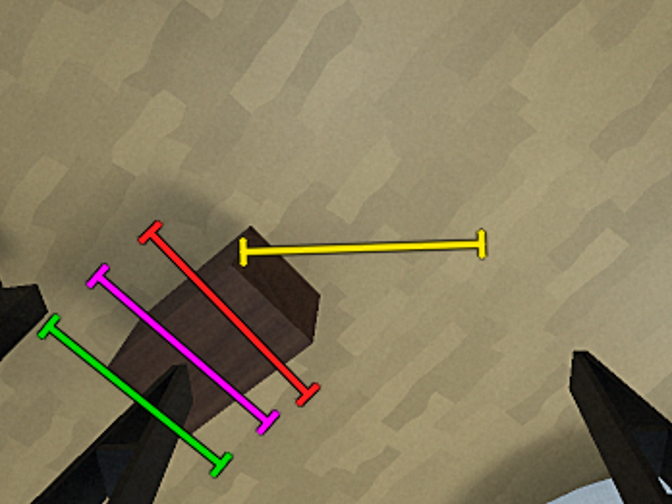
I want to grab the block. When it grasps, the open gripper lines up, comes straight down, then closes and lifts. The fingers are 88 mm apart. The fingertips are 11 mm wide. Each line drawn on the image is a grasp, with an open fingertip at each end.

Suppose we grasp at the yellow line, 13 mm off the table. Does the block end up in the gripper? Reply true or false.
false
